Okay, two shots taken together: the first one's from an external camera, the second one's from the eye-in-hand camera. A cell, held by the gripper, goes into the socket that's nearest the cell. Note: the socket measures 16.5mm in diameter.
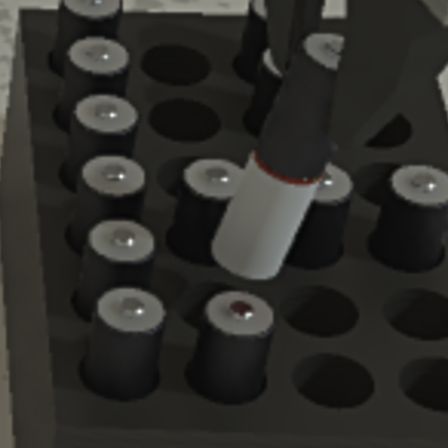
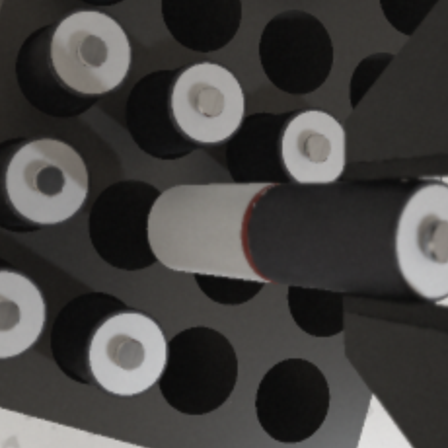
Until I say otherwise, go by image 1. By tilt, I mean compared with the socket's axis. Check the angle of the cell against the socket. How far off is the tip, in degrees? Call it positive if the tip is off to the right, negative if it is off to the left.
-10°
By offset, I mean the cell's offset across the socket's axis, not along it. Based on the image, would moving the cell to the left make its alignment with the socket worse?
No
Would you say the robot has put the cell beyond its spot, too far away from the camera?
Yes
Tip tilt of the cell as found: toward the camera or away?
As found, the tip is tilted 5° toward the camera.
